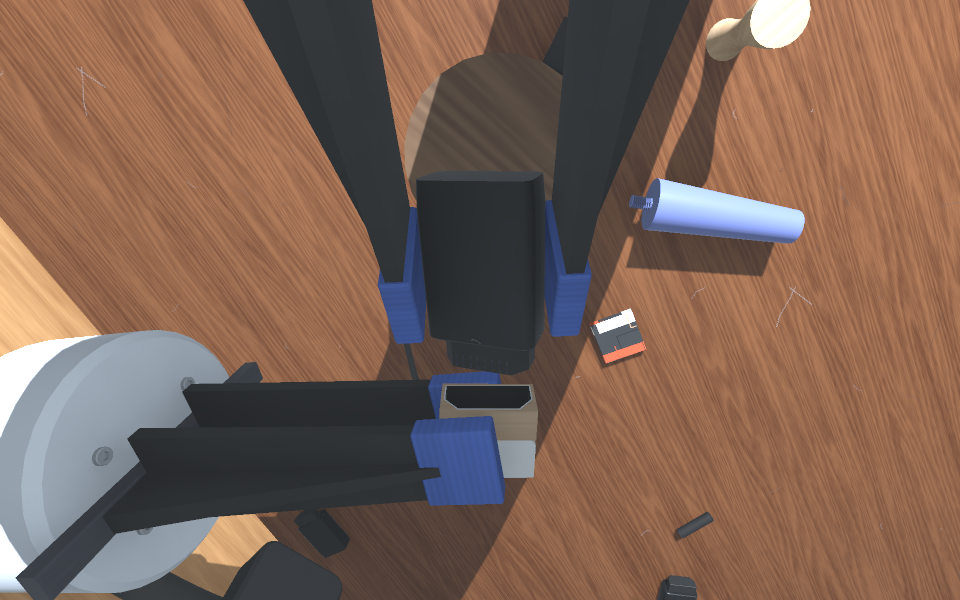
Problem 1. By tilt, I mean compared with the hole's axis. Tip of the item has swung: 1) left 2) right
2
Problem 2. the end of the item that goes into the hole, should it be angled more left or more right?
left
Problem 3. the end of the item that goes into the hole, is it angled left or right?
right
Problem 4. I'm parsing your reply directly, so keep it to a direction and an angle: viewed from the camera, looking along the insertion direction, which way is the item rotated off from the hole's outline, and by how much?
clockwise 21°
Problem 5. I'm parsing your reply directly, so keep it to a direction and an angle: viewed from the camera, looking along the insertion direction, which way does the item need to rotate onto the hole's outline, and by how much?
counterclockwise 21°
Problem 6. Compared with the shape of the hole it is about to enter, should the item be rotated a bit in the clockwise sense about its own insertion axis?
No
